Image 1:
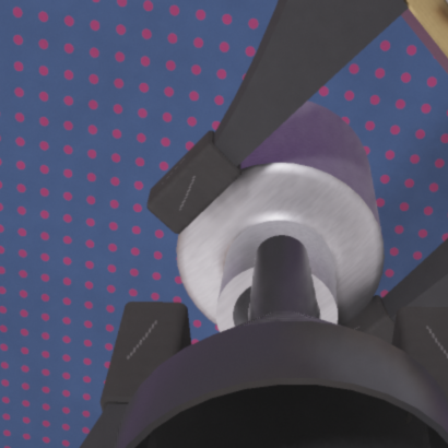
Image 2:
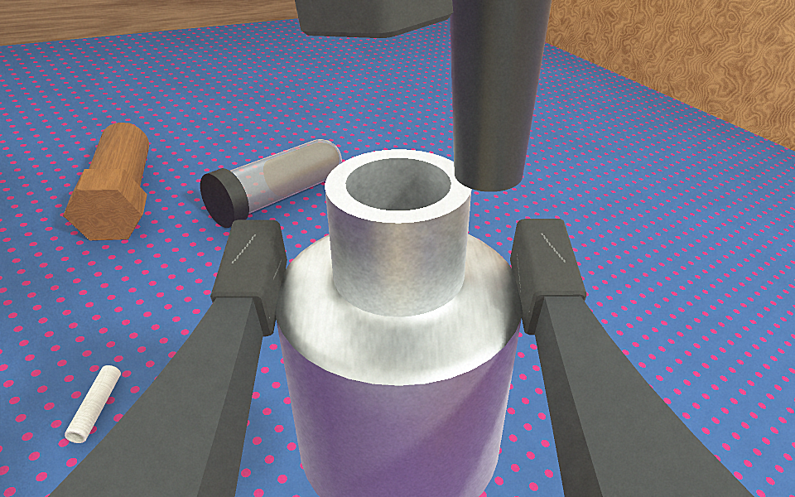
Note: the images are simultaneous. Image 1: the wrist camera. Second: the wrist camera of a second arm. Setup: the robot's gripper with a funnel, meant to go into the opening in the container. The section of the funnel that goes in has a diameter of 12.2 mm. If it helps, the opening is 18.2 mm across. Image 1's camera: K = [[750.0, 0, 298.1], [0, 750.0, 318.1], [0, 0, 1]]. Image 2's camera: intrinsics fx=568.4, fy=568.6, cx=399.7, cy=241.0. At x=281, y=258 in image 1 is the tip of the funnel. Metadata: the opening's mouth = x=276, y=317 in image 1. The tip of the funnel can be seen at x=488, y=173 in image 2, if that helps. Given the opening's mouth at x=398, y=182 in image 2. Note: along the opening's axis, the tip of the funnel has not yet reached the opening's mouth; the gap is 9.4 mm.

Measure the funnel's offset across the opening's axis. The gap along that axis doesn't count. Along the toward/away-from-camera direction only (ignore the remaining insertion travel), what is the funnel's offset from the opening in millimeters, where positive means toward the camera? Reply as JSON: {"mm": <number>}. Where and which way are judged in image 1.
{"mm": 18.9}
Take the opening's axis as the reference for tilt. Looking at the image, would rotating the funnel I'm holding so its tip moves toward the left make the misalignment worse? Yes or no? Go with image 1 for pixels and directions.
Yes
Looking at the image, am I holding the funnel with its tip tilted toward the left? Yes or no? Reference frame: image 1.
Yes
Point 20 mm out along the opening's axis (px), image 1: x=272, y=376
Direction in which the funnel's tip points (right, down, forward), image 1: [-0.04, -0.55, 0.83]
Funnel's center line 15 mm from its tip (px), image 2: x=495, y=70
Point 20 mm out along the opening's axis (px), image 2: x=397, y=67
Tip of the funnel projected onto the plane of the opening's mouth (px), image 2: x=482, y=227
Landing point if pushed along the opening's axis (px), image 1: x=283, y=235
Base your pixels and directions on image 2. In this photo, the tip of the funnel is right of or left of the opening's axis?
Right
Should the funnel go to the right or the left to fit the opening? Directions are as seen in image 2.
It should go to the left.
